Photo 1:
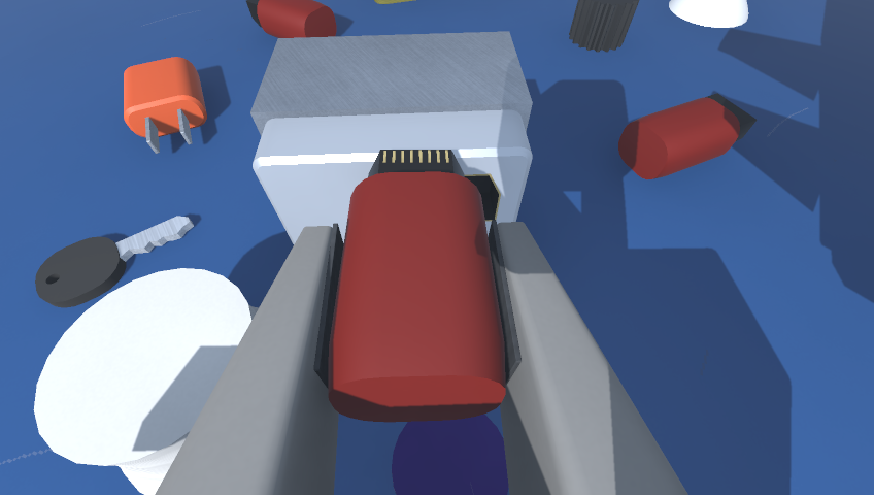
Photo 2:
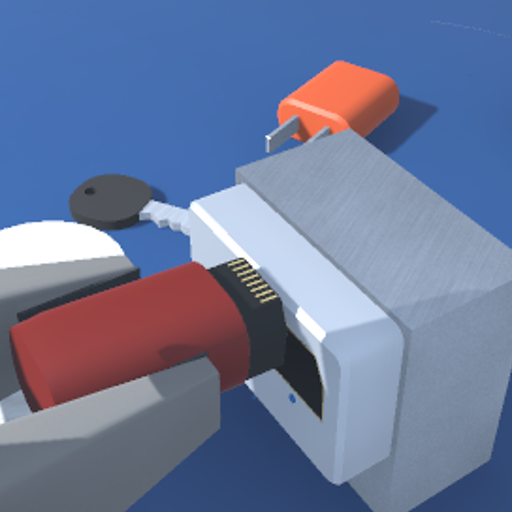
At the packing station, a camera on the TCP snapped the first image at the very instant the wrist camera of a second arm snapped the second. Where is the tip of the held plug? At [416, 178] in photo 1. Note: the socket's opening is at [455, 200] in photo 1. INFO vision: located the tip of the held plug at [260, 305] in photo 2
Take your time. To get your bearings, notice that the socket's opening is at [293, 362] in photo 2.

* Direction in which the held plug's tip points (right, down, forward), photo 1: [-0.04, -0.78, 0.62]
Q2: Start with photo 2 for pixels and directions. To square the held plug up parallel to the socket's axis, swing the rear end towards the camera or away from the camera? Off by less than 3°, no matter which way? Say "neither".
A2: neither
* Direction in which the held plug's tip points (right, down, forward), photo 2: [0.81, -0.29, 0.51]
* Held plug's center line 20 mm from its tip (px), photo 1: [417, 255]
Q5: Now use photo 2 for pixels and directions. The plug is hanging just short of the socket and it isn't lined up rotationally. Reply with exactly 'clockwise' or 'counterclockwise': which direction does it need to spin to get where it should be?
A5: counterclockwise
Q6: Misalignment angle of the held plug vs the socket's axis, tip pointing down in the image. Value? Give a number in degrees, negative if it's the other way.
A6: 3
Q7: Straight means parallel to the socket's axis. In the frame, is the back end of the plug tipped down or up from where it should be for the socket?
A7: up
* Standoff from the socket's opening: 2.2 mm
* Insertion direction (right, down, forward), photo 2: [0.81, -0.34, 0.48]
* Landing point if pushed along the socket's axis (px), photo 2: [269, 301]
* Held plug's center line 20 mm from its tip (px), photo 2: [166, 341]
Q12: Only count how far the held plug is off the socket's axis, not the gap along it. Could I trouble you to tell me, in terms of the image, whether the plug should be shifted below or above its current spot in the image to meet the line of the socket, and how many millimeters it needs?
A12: Below, 12.8 mm
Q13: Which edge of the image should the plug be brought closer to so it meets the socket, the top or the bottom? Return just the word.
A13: bottom
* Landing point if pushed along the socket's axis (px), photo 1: [416, 171]
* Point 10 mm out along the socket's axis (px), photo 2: [250, 383]
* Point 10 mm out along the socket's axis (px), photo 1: [459, 235]
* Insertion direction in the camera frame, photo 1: [-0.05, -0.82, 0.58]
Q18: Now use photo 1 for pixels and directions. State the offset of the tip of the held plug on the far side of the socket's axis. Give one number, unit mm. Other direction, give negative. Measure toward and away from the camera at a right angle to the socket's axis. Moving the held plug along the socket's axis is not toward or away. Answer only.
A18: -10.0
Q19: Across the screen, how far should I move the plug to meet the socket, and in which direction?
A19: 8.2 mm to the right
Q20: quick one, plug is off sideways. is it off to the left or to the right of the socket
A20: to the left
